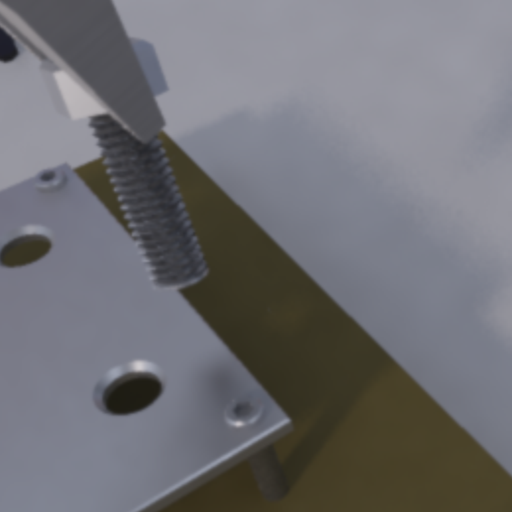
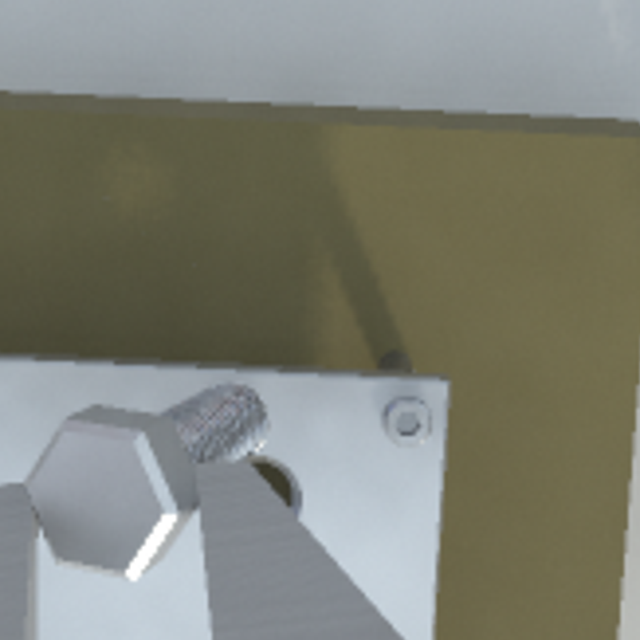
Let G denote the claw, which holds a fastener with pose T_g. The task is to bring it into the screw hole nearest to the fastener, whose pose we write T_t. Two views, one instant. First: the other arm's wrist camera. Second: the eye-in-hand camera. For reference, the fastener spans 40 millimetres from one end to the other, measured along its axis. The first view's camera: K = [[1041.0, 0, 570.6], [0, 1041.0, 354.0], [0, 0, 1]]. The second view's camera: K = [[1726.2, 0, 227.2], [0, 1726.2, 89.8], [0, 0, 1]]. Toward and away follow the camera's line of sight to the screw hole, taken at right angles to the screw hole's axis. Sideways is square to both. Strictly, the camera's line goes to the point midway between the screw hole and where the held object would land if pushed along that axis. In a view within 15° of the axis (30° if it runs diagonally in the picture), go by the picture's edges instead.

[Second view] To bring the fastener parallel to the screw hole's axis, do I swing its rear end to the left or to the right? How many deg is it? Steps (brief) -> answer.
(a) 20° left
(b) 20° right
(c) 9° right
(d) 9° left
Tip at (233, 419)
30 mm back along its center line: (134, 477)
If it were straight, that would be at (226, 515)
The difference has a component of 94.2 px to the left
At about 9.26 px/mm, that's 94.2 / 9.26 = 10.2 mm
Its rear end leans asin(10.2 / 30) = 20° that way, so its tip points to the right
Answer: b
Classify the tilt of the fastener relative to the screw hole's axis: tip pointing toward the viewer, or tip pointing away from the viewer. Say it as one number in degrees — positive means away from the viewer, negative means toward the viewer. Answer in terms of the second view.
6
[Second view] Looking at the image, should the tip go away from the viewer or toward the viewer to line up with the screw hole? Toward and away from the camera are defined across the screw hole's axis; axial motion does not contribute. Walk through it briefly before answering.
The second view: tip at (233, 419), screw hole at (255, 500)
The first view: tip at (181, 278), screw hole at (129, 387)
Let g be the gap along the axis, d the offset away from the second view's camera, and s the offset to the right in the second view
s ≈ -3.3 mm
In the second view it looks -9.6 mm out along the axis: 0.38 g + 0.93 d + 0.02 s = -9.6
In the first view it looks 13.6 mm out along the axis: 0.72 g - 0.08 d - 0.69 s = 13.6
Solving: g = 14.0 mm, d = -16.0 mm
Answer: Away
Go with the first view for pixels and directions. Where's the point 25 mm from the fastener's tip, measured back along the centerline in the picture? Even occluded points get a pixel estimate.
(128, 141)
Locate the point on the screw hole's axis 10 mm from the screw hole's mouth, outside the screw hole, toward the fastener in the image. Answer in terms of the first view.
(110, 349)
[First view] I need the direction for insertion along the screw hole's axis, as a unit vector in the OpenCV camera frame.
[0.02, 0.67, 0.74]
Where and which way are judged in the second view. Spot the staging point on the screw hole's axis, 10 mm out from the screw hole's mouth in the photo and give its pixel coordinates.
(254, 530)
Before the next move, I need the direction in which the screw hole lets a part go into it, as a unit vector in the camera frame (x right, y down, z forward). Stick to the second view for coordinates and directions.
[0.03, -0.15, 0.99]
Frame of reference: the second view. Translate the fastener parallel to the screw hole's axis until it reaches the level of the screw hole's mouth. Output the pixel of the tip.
(235, 383)
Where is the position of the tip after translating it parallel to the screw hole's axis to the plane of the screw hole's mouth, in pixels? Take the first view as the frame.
(203, 333)
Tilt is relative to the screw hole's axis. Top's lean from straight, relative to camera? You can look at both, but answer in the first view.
21° away from the camera.
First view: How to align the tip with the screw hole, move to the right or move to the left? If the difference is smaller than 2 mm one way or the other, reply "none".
Left
